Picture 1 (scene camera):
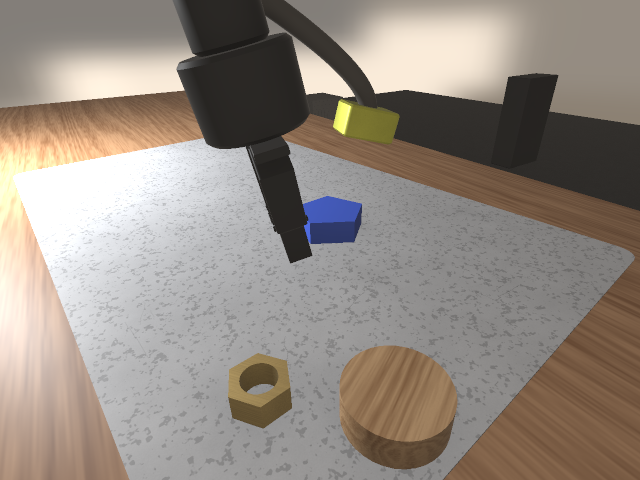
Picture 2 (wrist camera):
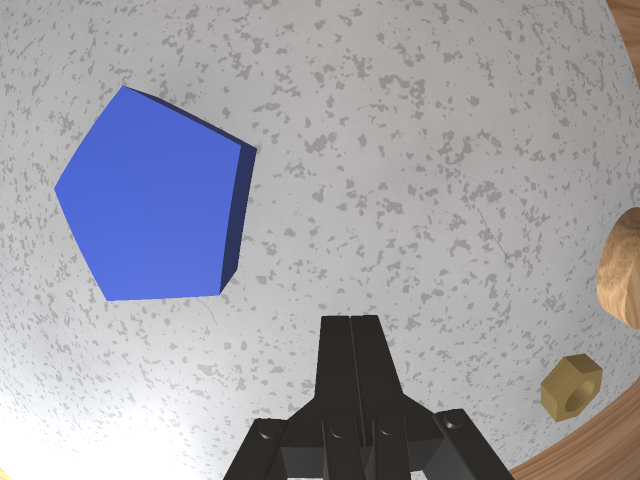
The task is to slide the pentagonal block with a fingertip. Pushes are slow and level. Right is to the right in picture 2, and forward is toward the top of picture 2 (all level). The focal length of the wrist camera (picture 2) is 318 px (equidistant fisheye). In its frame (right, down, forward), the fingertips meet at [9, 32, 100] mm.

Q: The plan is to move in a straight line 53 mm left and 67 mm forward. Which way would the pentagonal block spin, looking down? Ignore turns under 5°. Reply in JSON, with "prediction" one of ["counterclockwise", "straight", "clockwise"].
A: {"prediction": "counterclockwise"}

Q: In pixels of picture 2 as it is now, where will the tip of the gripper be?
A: [173, 129]

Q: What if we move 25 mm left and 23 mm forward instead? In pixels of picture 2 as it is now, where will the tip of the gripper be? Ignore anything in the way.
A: [266, 274]
